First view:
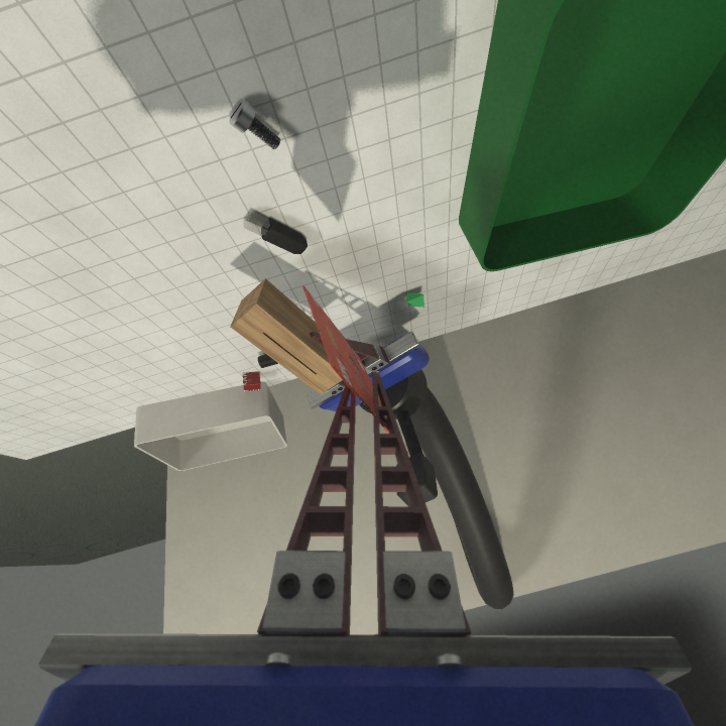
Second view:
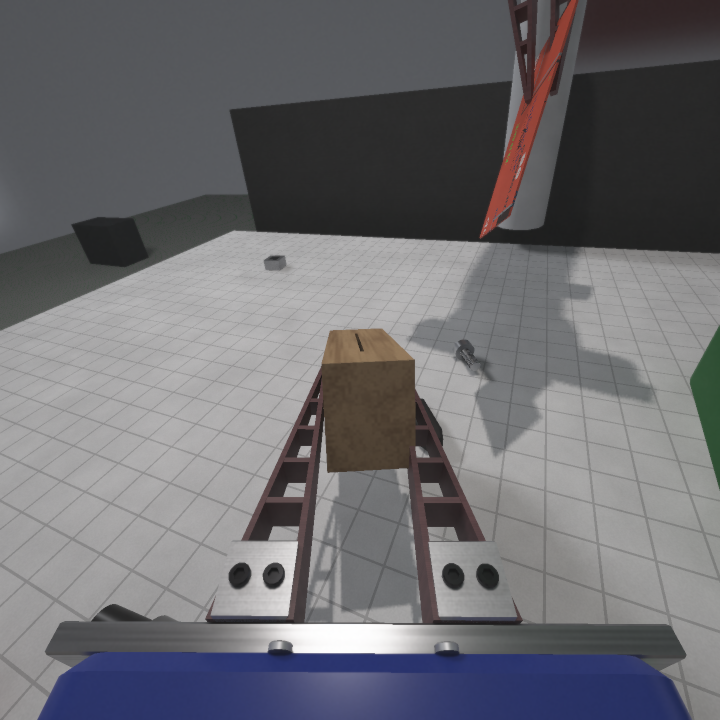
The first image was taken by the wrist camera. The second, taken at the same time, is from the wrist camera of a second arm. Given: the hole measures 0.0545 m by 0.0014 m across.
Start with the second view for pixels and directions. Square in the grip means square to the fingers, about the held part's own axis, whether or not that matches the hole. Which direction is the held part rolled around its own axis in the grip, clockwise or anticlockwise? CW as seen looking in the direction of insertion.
anticlockwise

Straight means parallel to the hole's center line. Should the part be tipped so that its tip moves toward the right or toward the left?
Its tip should move toward the right.

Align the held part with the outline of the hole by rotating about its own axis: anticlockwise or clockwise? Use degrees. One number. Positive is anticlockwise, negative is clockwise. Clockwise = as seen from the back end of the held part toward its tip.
9

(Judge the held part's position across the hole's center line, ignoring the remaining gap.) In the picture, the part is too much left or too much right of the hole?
Too much right

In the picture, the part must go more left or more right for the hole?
More left

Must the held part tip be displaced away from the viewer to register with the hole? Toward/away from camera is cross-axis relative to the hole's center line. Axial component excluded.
no

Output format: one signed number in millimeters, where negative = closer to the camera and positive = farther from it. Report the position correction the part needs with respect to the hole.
-38.3

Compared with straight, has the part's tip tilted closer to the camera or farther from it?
Closer to the camera.

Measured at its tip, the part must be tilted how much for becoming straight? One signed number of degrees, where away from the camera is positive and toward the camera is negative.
+3°

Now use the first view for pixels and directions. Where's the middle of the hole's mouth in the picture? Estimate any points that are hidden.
[291, 354]

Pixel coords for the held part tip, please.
[332, 322]

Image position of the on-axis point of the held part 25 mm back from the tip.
[340, 342]

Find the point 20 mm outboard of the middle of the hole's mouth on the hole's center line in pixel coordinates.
[287, 372]

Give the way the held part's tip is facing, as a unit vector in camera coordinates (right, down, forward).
[-0.25, -0.48, 0.84]

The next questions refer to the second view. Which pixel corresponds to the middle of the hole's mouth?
[358, 340]

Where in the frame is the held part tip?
[492, 229]

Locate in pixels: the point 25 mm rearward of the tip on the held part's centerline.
[509, 174]

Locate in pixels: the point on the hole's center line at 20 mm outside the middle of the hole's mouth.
[356, 294]

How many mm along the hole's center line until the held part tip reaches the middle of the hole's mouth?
48.2 mm

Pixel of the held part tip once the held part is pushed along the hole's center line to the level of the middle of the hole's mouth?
[489, 329]

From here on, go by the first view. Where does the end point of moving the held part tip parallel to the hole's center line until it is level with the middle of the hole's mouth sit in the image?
[334, 281]
